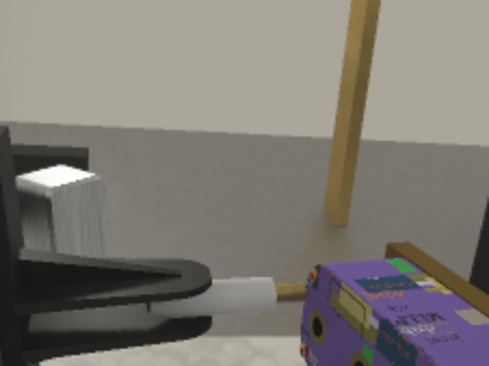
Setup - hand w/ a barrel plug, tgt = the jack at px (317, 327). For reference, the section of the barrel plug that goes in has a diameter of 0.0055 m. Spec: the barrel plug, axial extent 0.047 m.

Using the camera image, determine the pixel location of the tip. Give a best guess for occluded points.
(305, 292)

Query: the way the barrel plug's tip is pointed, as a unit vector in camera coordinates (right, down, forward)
[0.94, -0.05, 0.33]

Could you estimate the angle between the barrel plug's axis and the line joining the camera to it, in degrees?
67

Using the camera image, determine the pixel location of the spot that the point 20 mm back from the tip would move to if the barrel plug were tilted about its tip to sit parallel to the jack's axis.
(241, 297)

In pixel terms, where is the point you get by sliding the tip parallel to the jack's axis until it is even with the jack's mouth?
(317, 290)
